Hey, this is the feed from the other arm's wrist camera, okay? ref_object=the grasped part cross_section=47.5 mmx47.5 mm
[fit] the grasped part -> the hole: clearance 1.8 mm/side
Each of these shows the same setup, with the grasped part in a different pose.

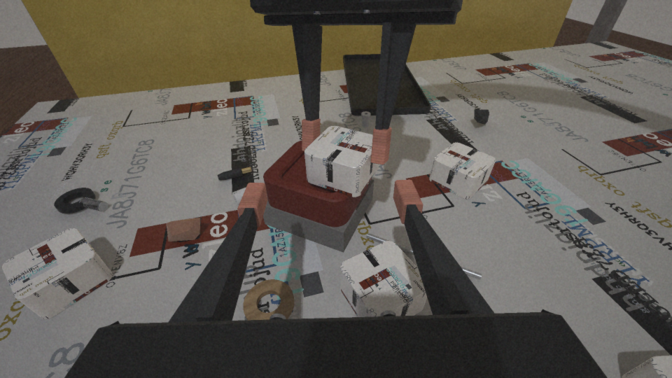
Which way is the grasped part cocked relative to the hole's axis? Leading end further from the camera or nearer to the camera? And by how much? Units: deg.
0 degrees
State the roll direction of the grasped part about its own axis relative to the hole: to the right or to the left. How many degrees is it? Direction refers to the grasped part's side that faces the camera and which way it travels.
2 degrees left
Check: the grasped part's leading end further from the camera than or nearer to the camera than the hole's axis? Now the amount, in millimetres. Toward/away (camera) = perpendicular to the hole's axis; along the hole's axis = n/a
9.2 mm nearer

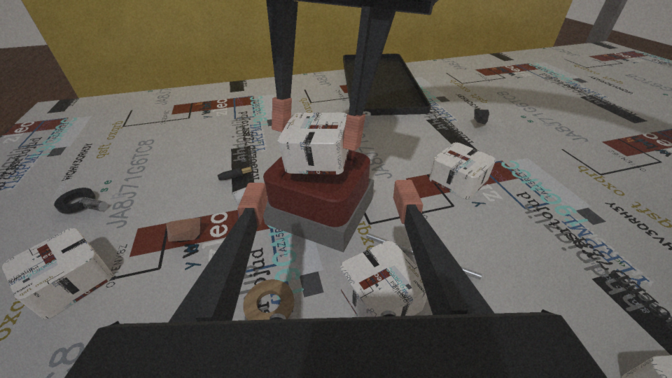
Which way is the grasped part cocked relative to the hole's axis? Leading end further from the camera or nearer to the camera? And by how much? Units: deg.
1 degree nearer
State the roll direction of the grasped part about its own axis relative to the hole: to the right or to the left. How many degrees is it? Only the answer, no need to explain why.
15 degrees right
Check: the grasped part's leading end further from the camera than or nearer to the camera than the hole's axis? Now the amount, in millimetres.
0.2 mm nearer

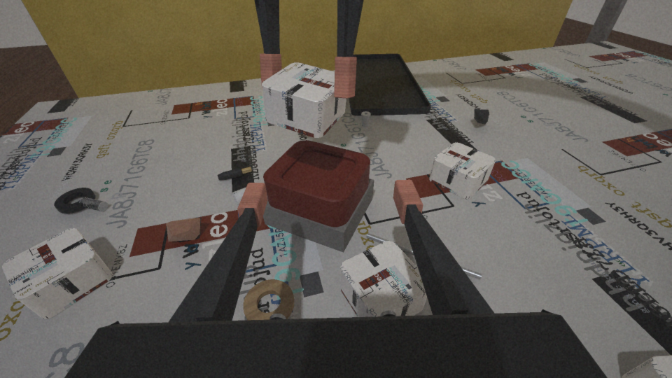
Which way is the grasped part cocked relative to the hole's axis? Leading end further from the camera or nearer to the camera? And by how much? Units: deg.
4 degrees further
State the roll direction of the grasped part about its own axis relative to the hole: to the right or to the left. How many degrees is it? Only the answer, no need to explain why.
0 degrees
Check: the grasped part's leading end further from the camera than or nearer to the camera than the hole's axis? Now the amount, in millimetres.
4.1 mm further

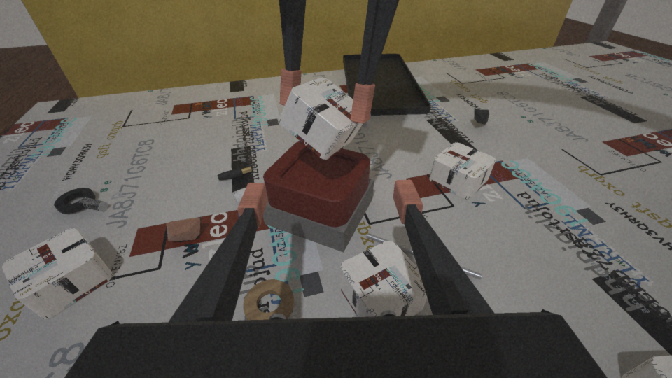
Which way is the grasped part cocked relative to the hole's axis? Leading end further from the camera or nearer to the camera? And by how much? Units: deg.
9 degrees further
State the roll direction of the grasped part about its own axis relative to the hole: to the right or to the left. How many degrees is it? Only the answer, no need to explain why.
6 degrees left
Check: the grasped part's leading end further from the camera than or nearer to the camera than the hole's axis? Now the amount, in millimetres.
0.1 mm further

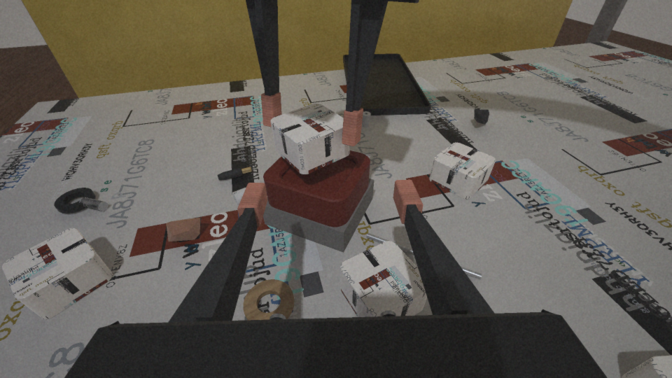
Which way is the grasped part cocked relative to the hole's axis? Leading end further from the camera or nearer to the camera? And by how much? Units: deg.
0 degrees
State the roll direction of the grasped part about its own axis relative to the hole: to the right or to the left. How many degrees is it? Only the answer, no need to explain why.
29 degrees left
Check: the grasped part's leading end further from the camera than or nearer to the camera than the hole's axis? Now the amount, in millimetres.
3.4 mm further

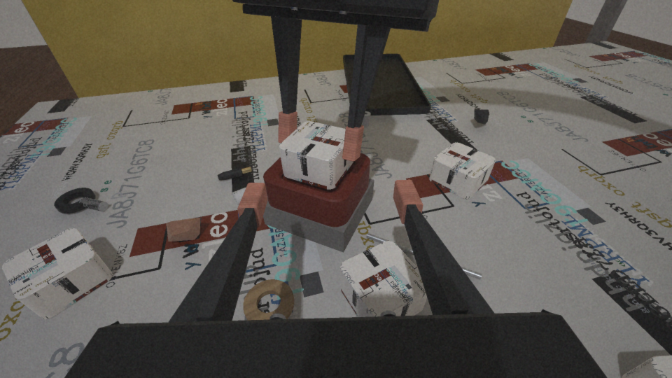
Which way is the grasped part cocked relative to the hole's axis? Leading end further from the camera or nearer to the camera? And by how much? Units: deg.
0 degrees
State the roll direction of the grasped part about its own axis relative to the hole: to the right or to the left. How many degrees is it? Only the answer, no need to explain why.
0 degrees
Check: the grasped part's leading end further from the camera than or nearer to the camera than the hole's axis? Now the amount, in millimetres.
0.0 mm

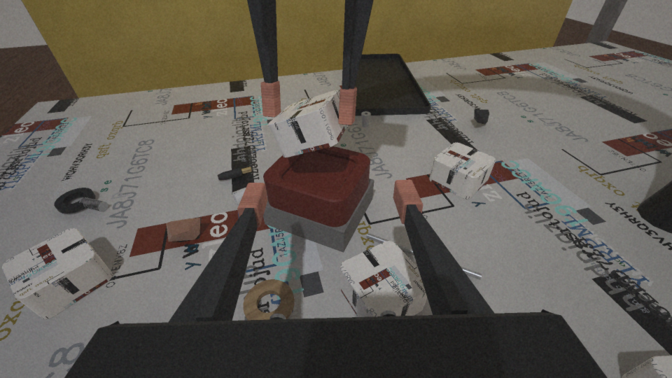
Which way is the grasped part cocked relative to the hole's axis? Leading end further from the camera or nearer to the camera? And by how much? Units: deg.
13 degrees nearer
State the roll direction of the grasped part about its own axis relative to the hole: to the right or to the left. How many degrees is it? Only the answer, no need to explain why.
11 degrees right
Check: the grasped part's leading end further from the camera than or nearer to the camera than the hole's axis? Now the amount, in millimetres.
3.3 mm further

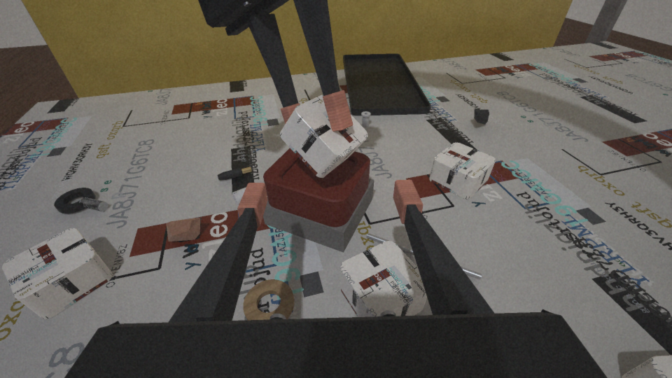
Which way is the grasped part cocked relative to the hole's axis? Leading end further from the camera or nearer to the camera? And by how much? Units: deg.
17 degrees further
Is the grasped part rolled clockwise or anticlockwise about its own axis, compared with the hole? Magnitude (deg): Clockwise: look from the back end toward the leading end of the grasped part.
9 degrees clockwise
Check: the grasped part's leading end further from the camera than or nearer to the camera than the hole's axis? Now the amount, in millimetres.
2.9 mm nearer
